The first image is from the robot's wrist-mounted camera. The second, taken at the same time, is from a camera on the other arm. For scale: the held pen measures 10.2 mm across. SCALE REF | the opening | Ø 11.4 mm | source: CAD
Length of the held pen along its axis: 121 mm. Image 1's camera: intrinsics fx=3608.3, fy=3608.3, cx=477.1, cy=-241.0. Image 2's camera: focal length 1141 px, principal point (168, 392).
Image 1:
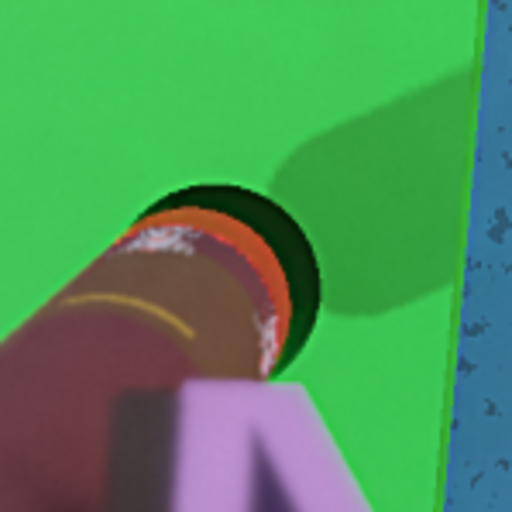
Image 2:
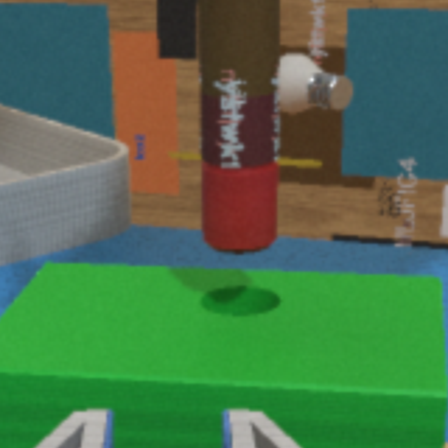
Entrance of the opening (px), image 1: (214, 290)
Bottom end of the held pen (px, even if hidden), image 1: (191, 307)
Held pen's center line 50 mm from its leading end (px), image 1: (82, 451)
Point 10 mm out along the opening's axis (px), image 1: (199, 310)
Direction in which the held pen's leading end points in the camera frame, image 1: [0.00, 0.04, 1.00]
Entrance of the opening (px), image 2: (240, 300)
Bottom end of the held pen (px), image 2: (239, 244)
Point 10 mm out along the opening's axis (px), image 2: (240, 232)
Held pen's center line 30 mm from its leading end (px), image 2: (239, 15)
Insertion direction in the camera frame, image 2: [0.03, 0.90, 0.44]
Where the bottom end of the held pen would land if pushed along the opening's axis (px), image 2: (240, 302)
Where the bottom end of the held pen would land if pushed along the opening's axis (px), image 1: (203, 290)

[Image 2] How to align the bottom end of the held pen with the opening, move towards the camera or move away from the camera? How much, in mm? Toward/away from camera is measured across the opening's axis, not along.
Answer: Away, 0.6 mm

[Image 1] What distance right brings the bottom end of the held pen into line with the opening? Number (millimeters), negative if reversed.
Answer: 0.6
